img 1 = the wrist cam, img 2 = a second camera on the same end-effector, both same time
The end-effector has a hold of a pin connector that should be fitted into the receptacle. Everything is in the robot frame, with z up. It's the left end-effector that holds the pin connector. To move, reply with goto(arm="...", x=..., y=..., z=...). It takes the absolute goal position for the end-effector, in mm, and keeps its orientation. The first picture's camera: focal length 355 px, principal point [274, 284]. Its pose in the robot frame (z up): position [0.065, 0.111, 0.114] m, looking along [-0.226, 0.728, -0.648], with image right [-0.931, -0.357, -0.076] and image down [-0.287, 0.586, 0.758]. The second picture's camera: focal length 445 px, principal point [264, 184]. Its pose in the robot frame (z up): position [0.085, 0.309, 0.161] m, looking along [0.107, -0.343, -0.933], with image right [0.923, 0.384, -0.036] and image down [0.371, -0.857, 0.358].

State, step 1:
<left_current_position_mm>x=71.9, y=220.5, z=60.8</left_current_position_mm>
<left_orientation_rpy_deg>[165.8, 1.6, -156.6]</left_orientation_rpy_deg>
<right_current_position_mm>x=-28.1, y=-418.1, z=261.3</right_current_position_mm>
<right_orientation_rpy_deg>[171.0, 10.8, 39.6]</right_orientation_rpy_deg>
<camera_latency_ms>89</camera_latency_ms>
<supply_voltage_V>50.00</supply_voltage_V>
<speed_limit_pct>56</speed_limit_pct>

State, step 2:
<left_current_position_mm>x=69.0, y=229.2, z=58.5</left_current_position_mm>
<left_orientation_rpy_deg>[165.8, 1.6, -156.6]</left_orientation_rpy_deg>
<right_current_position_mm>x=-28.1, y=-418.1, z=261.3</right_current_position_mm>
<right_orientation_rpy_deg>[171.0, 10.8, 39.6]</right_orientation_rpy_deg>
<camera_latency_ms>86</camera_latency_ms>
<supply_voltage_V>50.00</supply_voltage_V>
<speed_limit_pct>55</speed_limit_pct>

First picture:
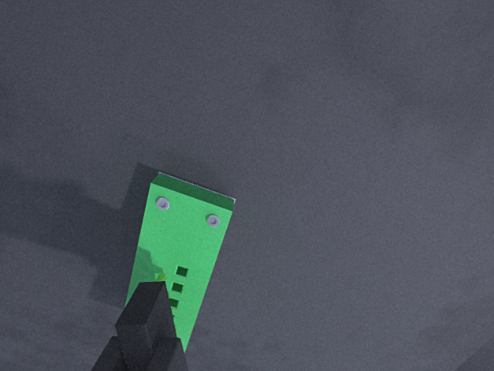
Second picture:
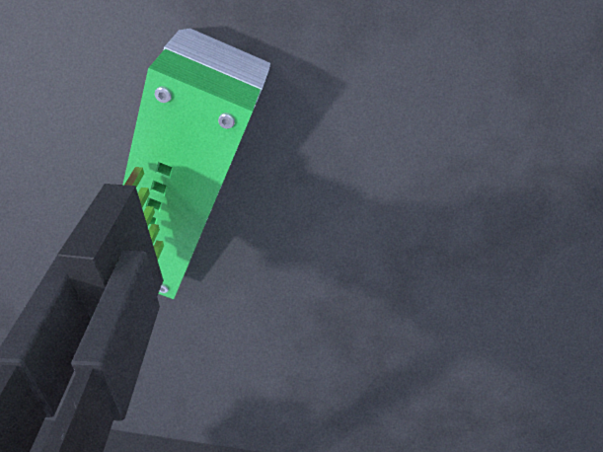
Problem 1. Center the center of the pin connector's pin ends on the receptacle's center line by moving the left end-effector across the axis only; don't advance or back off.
goto(arm="left", x=69.0, y=228.0, z=58.1)
